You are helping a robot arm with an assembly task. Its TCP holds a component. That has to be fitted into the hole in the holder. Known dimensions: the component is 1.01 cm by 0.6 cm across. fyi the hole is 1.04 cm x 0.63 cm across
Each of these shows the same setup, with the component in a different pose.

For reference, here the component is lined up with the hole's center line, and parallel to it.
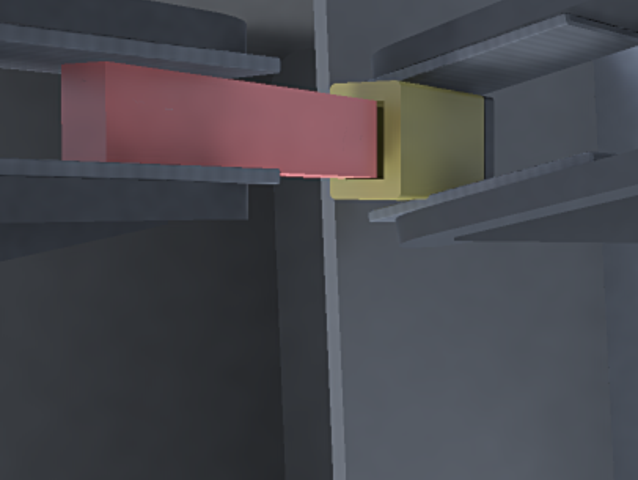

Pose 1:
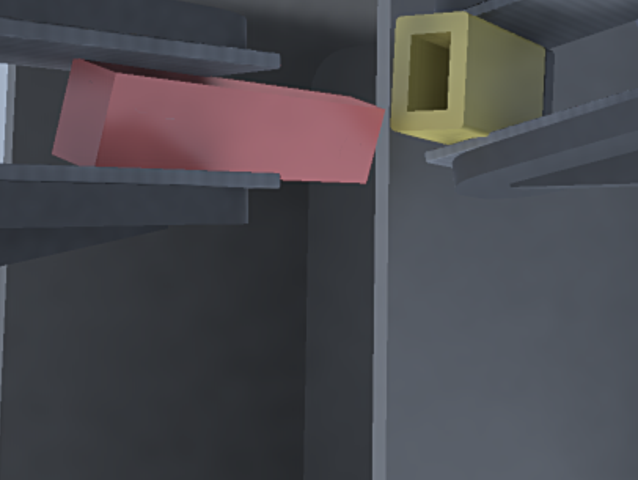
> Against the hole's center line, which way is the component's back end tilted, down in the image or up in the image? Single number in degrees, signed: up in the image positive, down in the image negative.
-5
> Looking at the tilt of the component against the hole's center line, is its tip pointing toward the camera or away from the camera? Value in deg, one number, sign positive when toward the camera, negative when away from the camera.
-2
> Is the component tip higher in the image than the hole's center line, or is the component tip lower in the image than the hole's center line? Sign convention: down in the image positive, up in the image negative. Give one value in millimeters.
11.2
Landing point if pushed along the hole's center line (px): (372, 143)

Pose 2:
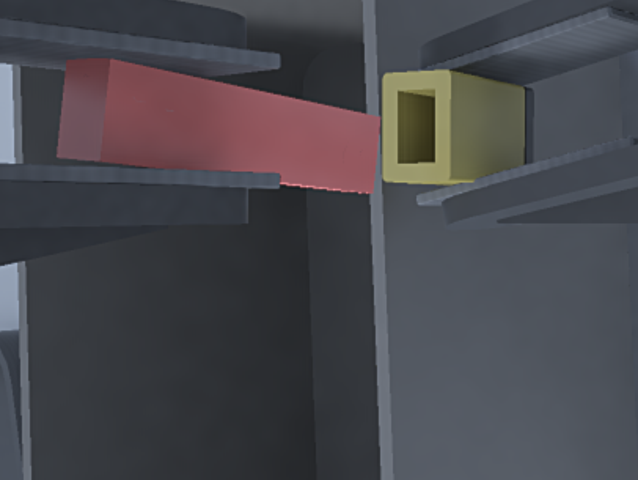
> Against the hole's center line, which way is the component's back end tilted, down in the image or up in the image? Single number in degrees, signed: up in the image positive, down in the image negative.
3
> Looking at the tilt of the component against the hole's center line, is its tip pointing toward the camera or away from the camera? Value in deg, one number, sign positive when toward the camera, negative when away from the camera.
1
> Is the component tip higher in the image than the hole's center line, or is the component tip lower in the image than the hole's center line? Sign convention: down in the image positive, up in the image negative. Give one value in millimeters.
4.6
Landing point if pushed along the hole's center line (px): (412, 158)

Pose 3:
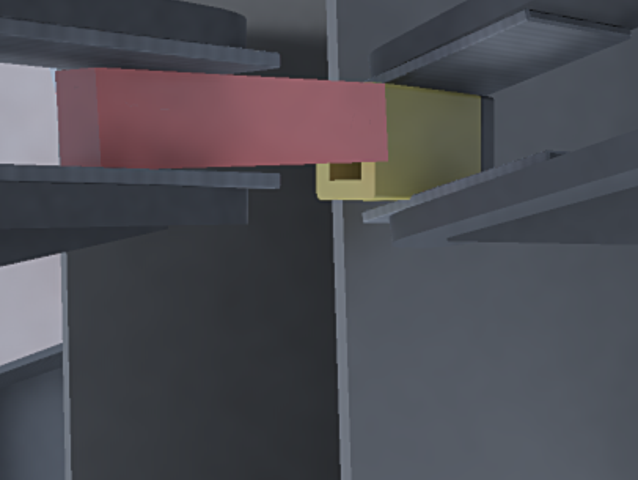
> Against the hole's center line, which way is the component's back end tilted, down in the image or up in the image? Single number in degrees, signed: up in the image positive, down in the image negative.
-3
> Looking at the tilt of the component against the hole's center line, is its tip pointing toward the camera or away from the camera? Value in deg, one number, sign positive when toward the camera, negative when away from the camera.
-7
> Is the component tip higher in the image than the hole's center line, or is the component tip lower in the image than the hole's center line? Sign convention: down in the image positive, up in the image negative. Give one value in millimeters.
-2.6
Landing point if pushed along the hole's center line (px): (373, 123)
